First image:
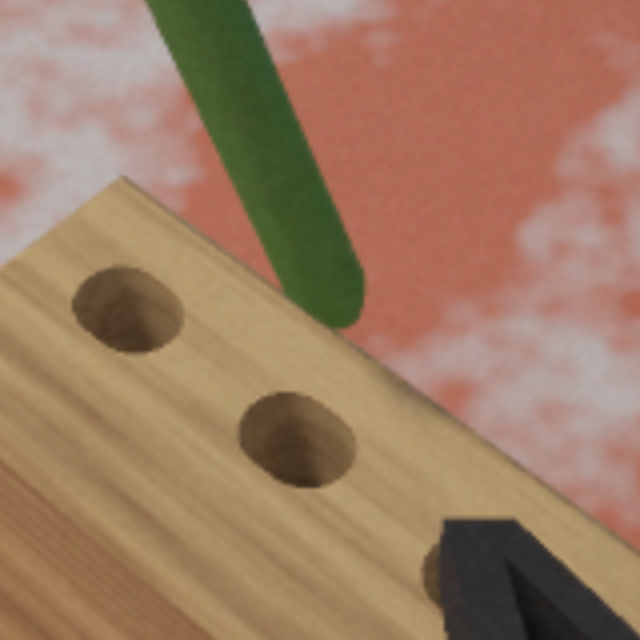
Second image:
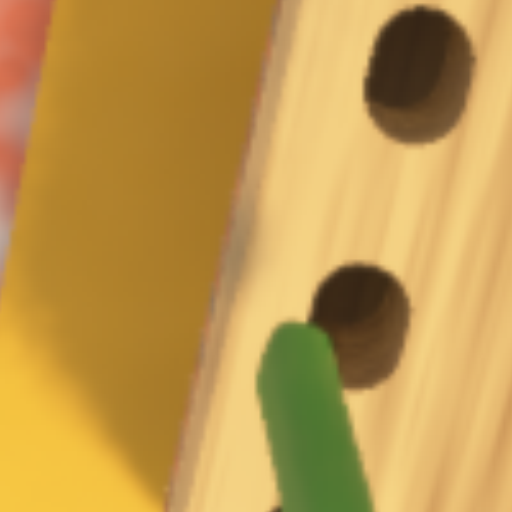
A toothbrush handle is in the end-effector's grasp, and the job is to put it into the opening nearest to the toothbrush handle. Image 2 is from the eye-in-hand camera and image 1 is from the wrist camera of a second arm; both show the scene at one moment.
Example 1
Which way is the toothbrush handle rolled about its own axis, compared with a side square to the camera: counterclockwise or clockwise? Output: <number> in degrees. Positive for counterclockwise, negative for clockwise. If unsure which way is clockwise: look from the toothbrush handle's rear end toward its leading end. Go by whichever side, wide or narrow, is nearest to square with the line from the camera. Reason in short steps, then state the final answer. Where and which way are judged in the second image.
Across its leading end, its midline runs from [268, 342] to [308, 351]
Square to the camera, that would run from [268, 351] to [308, 342]
So it's rolled about 28° clockwise
Answer: -28
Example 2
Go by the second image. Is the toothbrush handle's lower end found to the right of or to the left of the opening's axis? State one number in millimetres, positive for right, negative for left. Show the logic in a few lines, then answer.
Leading end at [288, 346], opening at [357, 327]
Gap along the axis ≈ 12.5 mm
Pushed straight in, it lands at [287, 321]
Its miss has a component of 69.3 px left
Scale that way ≈ 10.79 px/mm
Offset = 69.3 / 10.79 = 6.4 mm
Answer: -6.4
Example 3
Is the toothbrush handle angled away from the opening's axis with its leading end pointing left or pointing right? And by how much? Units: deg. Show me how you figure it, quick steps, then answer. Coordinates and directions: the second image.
Leading end at [288, 346]
20 mm back along its center line: [315, 461]
If it were straight, that would be at [289, 393]
The difference has a component of 24.4 px right
At about 12.39 px/mm, that's 24.4 / 12.39 = 2.0 mm
Its rear end leans asin(2.0 / 20) = 6° that way, so its leading end points left
Answer: Left, 6 degrees
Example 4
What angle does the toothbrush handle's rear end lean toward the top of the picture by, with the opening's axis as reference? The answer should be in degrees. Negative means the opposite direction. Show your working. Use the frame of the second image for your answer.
Leading end at [288, 346]
20 mm back along its center line: [315, 461]
If it were straight, that would be at [289, 393]
The difference has a component of 70.9 px toward the bottom of the picture
At about 12.33 px/mm, that's 70.9 / 12.33 = 5.8 mm
Its rear end leans asin(5.8 / 20) = 17° that way, so its leading end points toward the top of the picture
Answer: -17
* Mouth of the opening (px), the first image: [297, 439]
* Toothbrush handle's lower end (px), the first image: [336, 311]
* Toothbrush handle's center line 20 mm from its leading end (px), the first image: [267, 159]
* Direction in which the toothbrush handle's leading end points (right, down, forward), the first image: [0.35, 0.61, 0.71]
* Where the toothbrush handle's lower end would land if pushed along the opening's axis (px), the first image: [334, 393]
